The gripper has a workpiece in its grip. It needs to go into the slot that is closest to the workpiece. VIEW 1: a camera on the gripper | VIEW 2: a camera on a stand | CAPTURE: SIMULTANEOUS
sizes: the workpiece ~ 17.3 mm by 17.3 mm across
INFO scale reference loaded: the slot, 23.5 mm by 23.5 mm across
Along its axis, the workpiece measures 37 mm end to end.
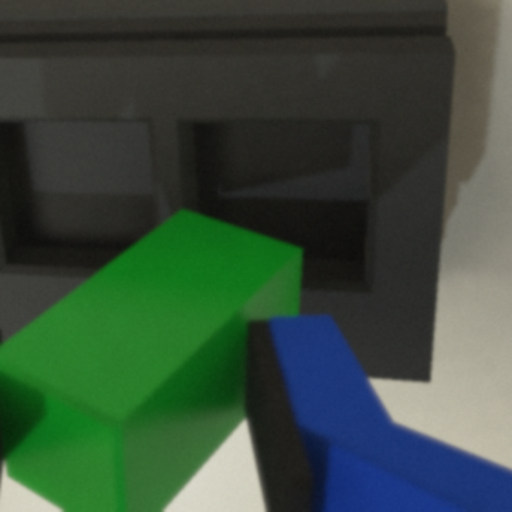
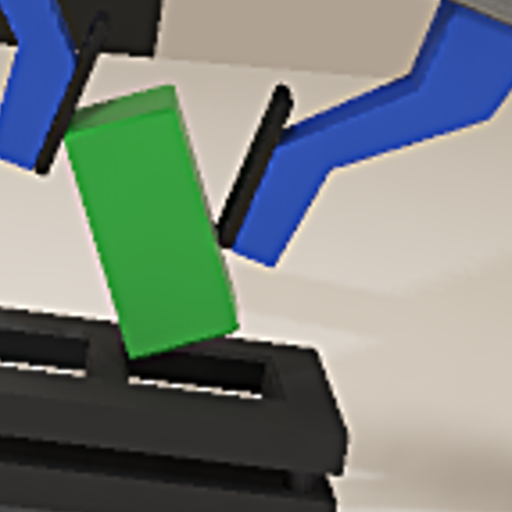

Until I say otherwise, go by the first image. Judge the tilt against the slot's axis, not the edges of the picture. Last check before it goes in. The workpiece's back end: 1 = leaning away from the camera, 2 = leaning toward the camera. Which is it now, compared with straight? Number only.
1
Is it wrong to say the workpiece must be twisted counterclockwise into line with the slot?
No
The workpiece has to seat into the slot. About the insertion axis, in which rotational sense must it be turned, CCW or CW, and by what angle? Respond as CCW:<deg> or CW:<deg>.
CCW:3
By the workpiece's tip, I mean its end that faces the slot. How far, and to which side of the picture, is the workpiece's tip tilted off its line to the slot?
25° to the right
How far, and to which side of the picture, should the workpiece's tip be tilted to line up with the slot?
25° to the left
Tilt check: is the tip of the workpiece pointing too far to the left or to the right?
right
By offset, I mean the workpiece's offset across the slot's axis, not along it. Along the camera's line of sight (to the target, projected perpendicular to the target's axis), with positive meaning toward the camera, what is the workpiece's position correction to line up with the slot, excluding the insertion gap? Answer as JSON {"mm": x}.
{"mm": 7.7}
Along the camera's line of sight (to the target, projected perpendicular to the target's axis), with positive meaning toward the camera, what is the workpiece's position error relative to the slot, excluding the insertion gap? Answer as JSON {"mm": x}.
{"mm": -7.7}
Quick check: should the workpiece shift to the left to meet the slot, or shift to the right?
It should shift to the right.
